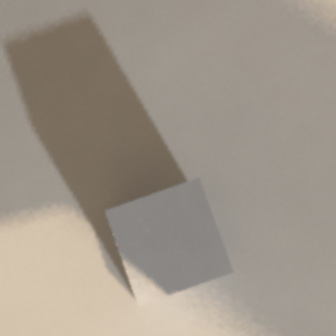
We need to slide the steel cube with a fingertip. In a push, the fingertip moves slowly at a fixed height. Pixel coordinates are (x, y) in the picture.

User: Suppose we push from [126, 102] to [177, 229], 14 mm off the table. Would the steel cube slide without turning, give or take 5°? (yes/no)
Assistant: no
